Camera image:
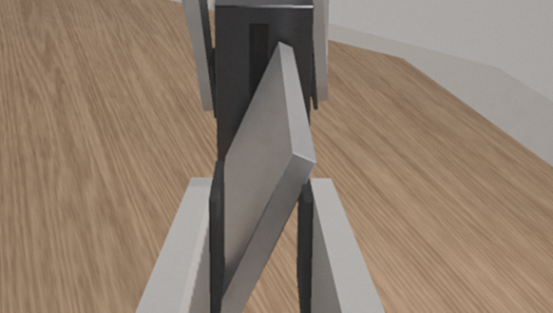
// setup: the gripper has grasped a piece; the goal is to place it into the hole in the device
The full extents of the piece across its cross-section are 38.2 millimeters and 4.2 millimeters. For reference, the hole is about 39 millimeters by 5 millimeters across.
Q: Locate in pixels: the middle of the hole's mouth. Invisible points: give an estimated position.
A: [259, 88]
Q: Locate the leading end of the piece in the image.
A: [258, 103]
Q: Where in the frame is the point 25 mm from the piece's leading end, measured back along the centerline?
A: [257, 127]
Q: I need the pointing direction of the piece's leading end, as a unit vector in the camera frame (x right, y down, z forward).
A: [0.02, -0.23, 0.97]
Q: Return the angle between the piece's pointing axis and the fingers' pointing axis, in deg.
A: 0
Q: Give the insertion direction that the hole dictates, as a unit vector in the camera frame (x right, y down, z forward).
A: [0.02, -0.37, 0.93]
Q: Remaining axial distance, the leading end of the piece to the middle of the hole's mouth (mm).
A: 5.3 mm
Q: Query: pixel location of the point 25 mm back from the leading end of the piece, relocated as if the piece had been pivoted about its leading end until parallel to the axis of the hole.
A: [257, 140]
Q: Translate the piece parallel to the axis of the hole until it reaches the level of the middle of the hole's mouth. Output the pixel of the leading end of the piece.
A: [258, 96]
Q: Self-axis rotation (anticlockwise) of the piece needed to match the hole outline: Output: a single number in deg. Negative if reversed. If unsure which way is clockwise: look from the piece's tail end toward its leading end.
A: +24
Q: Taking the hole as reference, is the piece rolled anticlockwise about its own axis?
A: No
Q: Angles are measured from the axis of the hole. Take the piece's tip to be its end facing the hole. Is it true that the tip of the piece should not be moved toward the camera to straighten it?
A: No
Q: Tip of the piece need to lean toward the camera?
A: Yes
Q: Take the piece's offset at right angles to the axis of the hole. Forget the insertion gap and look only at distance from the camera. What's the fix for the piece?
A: Move it toward the camera.
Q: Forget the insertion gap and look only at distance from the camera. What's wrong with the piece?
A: Too far from the camera.
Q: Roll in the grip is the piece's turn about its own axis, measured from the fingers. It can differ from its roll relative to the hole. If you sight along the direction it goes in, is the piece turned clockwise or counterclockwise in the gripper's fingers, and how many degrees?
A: Clockwise, 24 degrees
